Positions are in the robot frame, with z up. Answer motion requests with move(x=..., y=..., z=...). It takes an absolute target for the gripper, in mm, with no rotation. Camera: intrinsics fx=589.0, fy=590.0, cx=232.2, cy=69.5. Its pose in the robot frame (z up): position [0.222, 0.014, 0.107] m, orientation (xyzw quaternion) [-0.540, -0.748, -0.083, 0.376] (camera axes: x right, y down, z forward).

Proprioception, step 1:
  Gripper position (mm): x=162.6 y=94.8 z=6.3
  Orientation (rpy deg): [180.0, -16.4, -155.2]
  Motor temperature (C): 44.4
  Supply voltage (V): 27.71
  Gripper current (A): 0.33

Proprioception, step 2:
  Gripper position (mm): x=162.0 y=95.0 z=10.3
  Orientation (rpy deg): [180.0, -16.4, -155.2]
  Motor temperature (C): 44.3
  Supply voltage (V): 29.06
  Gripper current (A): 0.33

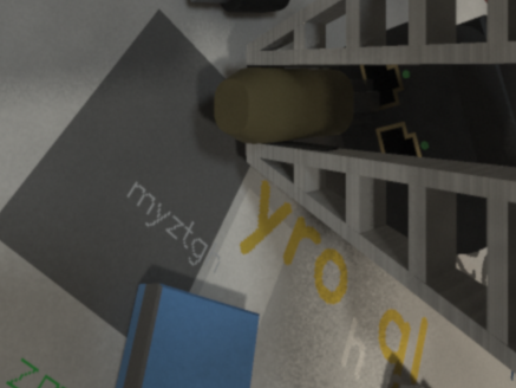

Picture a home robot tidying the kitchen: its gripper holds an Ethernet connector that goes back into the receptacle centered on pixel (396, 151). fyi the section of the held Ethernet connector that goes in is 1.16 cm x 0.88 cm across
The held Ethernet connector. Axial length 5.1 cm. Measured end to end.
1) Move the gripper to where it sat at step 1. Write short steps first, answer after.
Now at x=162.0 y=95.0 z=10.3
Move by x=0.6 y=-0.2 z=-4.0
x: 162.0 + 0.6 = 162.6
y: 95.0 - 0.2 = 94.8
z: 10.3 - 4.0 = 6.3
Final answer: move(x=162.6, y=94.8, z=6.3)

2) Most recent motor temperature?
44.3 C

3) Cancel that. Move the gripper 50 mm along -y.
move(x=162.0, y=45.0, z=10.3)

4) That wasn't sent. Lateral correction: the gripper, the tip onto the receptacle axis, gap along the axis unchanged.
move(x=175.8, y=101.4, z=16.5)
